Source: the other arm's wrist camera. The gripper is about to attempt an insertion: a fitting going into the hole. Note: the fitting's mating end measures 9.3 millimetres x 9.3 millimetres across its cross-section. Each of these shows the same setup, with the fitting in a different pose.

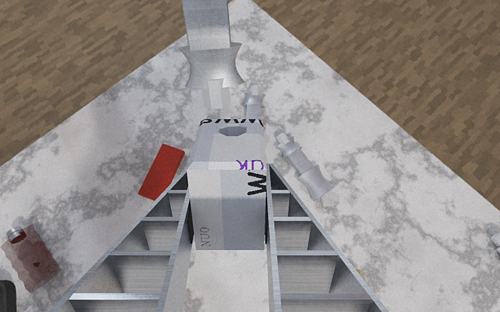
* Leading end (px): [217, 103]
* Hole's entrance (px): [232, 129]
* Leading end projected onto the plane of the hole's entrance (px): [218, 121]
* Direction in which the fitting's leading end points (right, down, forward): [0.05, 0.84, 0.54]

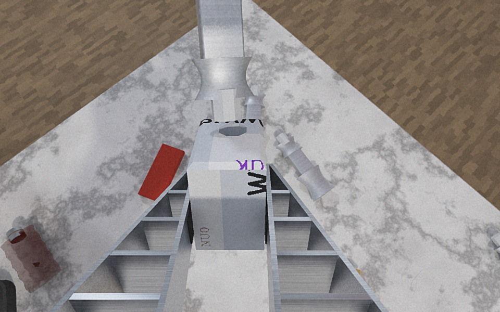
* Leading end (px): [226, 119]
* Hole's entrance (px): [232, 129]
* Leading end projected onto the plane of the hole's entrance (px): [227, 130]
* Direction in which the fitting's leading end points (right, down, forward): [0.05, 0.97, 0.25]

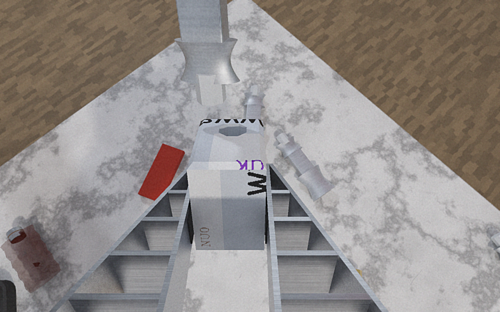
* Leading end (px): [211, 100]
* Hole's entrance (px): [232, 129]
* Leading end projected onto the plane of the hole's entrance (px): [213, 126]
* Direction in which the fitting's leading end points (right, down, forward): [0.04, 0.85, 0.52]

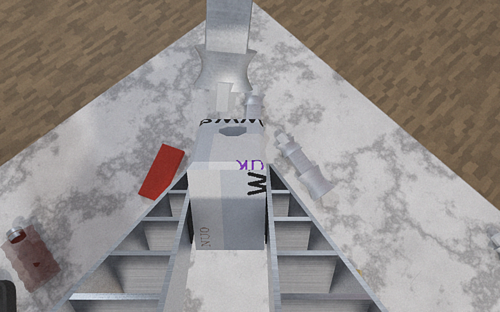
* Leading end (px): [221, 106]
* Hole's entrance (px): [232, 129]
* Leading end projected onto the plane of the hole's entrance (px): [222, 122]
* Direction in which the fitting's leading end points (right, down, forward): [-0.11, 0.84, 0.53]

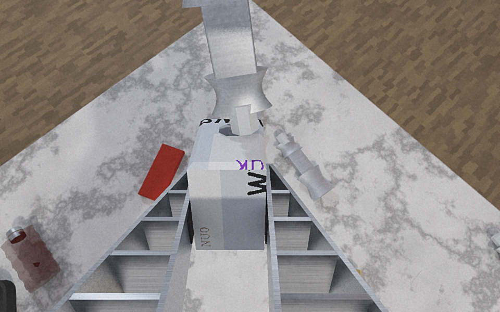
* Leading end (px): [245, 129]
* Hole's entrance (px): [232, 129]
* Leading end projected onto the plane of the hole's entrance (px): [245, 131]
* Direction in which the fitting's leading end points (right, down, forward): [0.14, 0.84, 0.52]

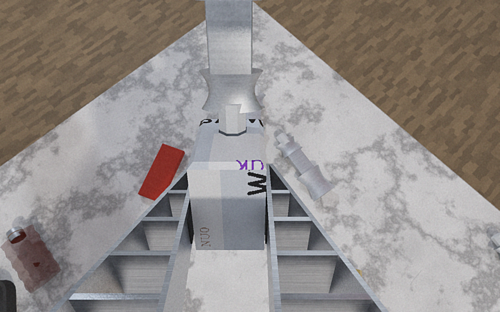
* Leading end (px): [232, 127]
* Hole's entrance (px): [232, 129]
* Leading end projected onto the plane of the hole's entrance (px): [232, 129]
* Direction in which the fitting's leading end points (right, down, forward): [0.00, 0.86, 0.52]

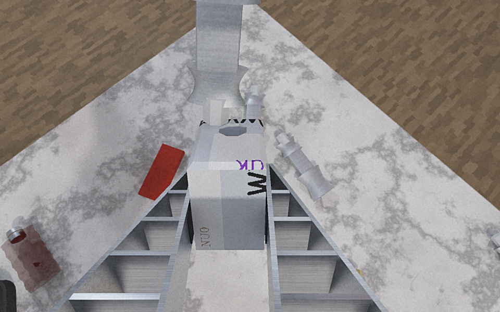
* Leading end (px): [215, 119]
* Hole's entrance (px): [232, 129]
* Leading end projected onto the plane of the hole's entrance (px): [216, 121]
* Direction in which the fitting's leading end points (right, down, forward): [-0.09, 0.79, 0.61]

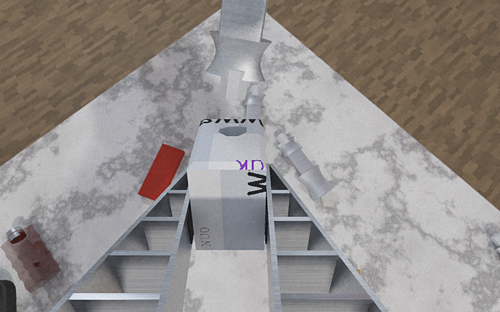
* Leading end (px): [232, 95]
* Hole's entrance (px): [232, 129]
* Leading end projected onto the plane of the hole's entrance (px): [233, 121]
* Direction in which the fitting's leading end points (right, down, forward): [-0.15, 0.85, 0.50]
